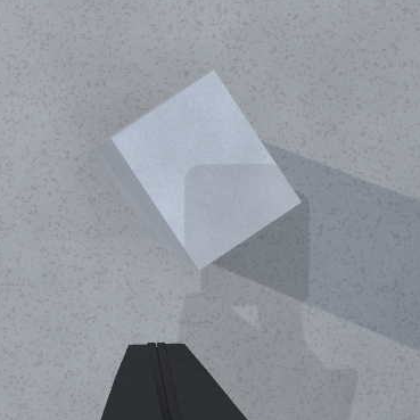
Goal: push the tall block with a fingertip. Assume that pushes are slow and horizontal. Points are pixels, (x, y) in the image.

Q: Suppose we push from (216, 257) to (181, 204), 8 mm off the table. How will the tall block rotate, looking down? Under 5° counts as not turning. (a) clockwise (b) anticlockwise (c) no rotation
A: c

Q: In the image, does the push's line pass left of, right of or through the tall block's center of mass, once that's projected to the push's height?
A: Through it

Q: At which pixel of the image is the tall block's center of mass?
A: (176, 170)

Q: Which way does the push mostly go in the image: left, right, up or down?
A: up
